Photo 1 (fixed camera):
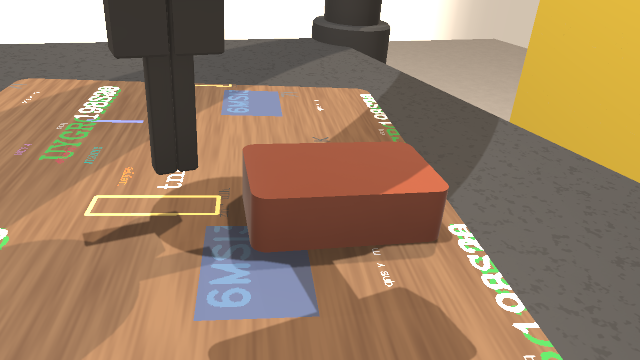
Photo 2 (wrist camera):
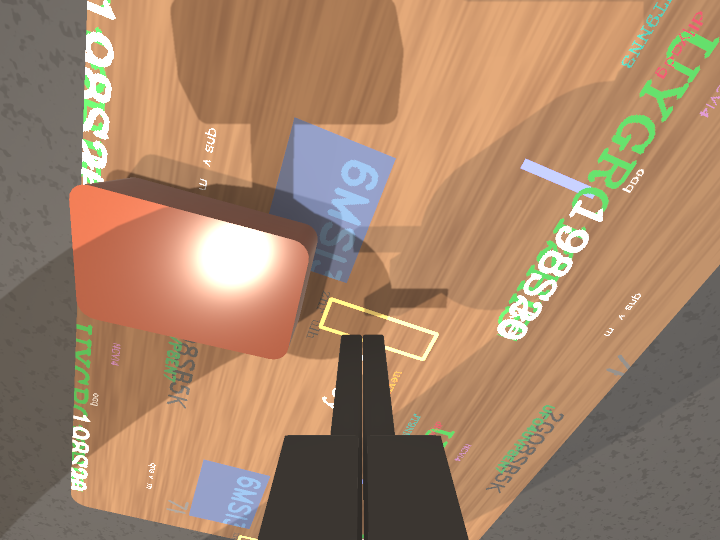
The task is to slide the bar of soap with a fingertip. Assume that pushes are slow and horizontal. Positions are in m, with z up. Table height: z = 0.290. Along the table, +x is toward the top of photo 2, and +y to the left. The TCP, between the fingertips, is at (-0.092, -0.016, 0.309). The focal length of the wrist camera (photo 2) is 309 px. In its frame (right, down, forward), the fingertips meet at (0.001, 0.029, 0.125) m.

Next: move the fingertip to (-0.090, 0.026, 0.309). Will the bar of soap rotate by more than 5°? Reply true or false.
true
